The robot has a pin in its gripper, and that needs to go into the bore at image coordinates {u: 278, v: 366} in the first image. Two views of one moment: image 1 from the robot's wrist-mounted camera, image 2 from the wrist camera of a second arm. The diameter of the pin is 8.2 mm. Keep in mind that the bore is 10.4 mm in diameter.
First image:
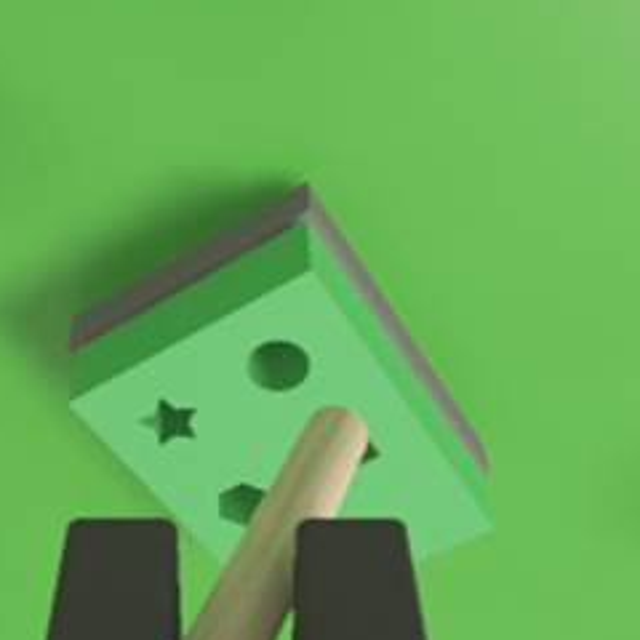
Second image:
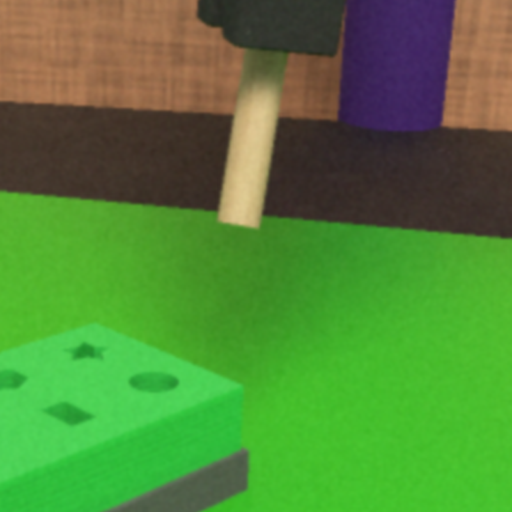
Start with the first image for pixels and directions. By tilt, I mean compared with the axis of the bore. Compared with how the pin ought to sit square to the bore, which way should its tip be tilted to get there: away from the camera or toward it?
Toward it
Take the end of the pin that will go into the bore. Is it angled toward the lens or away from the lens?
Away from the lens
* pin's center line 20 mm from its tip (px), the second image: x=255, y=120
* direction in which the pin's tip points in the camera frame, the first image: [0.30, -0.48, 0.83]
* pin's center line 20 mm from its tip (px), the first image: x=296, y=511
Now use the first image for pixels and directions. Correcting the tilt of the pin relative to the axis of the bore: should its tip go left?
yes
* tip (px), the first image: x=335, y=434
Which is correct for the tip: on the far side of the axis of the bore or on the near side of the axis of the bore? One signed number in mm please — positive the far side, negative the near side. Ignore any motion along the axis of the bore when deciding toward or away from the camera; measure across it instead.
-14.3
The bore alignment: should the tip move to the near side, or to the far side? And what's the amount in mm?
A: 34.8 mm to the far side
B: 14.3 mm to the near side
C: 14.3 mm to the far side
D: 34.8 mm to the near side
C
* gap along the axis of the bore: 34.7 mm
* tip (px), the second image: x=238, y=225
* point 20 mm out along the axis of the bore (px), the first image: x=281, y=447
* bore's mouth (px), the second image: x=153, y=381
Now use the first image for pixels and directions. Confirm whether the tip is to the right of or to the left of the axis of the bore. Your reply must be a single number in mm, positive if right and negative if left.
7.5
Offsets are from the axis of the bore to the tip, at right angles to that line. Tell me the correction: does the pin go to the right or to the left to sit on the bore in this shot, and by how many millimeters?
To the left, 7.5 millimeters
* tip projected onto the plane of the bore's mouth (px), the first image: x=321, y=287
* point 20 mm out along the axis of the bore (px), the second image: x=155, y=290
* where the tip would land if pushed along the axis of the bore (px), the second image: x=231, y=389
